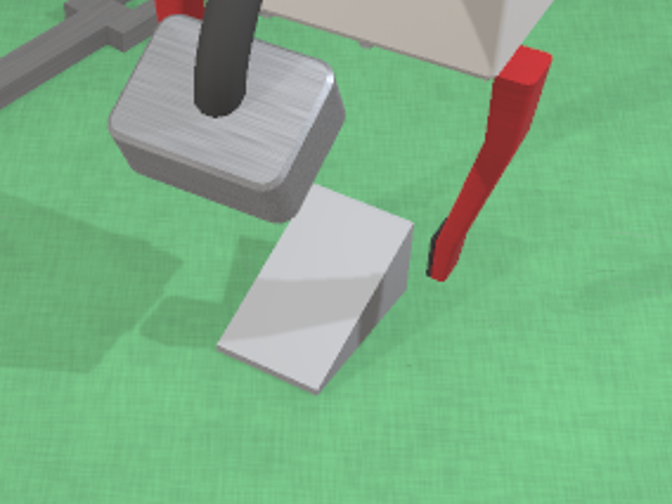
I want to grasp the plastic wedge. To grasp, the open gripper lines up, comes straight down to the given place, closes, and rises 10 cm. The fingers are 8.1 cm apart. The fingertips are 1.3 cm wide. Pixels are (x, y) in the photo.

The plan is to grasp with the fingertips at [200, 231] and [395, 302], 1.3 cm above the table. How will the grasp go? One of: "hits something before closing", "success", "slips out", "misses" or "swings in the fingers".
success
